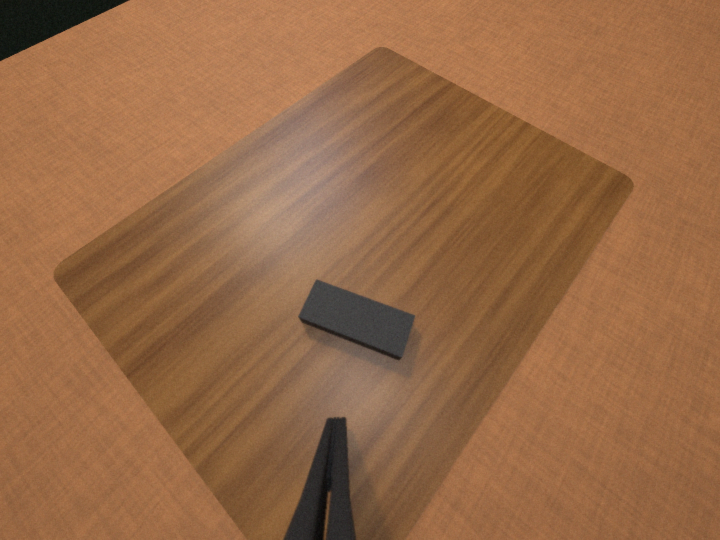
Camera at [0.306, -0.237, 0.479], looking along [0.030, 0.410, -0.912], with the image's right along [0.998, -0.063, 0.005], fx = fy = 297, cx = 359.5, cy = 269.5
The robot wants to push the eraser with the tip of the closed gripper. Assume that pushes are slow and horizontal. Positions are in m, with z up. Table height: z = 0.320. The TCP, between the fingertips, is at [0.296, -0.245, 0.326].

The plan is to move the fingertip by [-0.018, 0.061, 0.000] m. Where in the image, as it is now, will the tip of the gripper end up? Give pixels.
[300, 298]

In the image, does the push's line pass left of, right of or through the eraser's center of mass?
Left of it

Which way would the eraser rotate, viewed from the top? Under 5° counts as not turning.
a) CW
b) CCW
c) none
a

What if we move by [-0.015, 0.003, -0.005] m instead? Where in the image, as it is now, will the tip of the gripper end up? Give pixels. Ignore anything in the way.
[305, 416]

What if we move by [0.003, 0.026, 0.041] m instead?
[335, 348]

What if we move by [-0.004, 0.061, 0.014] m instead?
[322, 287]
